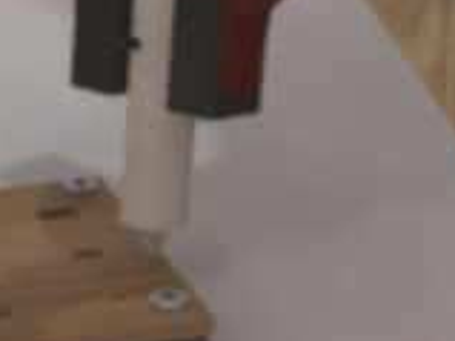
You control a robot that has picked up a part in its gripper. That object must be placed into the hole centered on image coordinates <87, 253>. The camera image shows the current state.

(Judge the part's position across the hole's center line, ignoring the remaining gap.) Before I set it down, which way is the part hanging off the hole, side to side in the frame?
Right
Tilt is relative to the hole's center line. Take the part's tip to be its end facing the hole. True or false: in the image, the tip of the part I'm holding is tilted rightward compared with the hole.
False
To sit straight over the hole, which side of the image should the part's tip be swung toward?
Right
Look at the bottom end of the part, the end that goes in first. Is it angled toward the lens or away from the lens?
toward
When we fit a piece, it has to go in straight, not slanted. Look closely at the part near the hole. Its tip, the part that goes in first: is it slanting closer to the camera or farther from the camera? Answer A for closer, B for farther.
A
